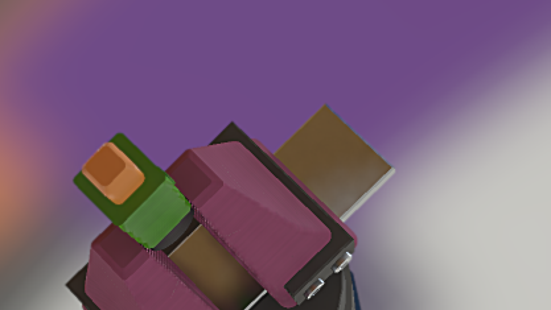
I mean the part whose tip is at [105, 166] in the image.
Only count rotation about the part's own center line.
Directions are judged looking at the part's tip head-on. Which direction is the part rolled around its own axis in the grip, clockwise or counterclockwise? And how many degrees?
1.2° counterclockwise
